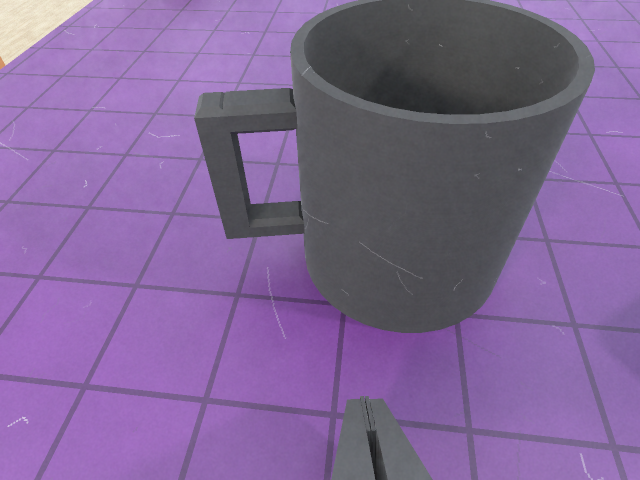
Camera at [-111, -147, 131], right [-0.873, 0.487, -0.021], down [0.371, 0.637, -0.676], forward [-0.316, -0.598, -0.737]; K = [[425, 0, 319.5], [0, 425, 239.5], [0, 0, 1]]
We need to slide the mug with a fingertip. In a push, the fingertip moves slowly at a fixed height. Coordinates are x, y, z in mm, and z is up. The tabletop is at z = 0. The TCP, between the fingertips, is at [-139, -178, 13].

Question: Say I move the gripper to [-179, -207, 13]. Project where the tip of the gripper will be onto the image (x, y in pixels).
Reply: [418, 290]

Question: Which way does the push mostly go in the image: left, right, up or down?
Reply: up

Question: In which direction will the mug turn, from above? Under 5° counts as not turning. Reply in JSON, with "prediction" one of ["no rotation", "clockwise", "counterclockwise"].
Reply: {"prediction": "counterclockwise"}

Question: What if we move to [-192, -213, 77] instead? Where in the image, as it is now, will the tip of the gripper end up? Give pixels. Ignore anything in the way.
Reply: [482, 97]

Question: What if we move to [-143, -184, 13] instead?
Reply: [366, 397]

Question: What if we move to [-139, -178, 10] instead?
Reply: [363, 428]

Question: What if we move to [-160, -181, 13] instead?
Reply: [422, 380]

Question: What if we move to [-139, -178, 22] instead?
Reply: [366, 411]

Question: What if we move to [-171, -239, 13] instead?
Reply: [346, 237]
